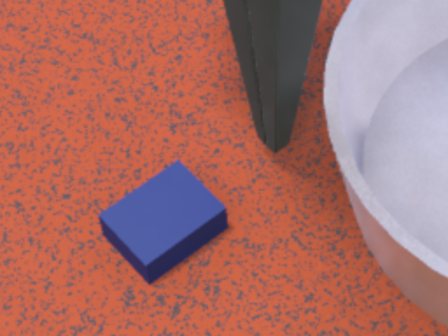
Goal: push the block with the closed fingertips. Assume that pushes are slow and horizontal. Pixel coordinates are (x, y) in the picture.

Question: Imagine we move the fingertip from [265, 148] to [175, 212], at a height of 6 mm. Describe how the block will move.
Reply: It slides along with almost no turn.
